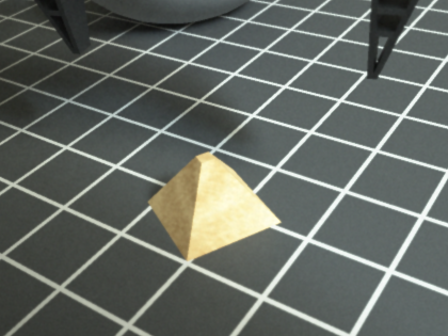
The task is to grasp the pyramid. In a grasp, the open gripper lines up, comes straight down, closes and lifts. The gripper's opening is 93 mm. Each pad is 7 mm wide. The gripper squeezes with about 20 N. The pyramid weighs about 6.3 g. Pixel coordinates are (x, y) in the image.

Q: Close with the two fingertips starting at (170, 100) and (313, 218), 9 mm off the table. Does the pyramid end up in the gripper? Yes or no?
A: No
